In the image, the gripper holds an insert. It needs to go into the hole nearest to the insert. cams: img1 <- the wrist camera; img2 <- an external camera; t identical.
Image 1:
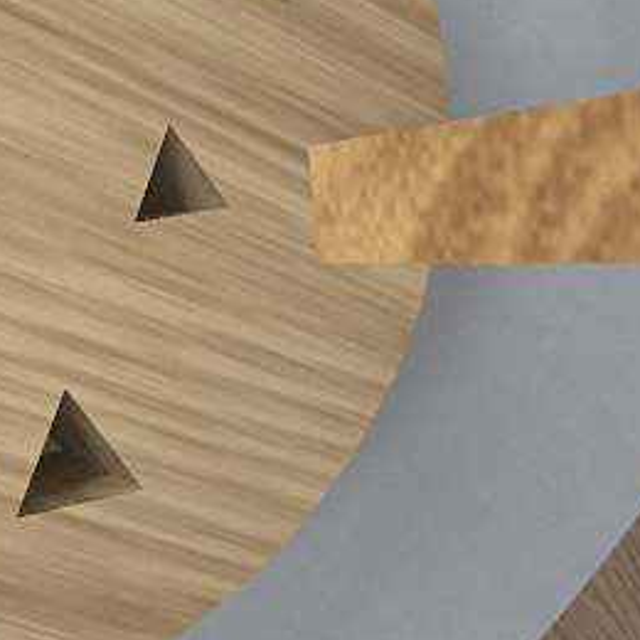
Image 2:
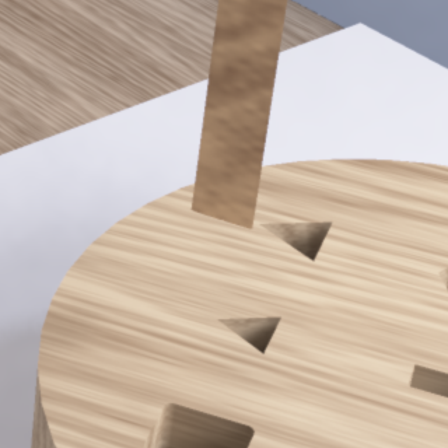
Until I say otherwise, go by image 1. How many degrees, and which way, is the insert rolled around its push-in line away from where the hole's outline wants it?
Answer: 26° counterclockwise.
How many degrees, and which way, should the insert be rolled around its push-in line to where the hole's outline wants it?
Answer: 26° clockwise.
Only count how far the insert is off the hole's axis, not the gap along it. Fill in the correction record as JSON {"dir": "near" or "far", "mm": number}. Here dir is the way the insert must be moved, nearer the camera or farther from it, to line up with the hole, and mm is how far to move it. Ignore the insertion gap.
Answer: {"dir": "near", "mm": 9}
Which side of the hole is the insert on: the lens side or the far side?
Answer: the far side
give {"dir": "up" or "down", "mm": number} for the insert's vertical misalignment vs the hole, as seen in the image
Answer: {"dir": "down", "mm": 5}
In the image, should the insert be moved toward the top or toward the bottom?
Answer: Top
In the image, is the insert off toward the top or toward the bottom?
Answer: Bottom
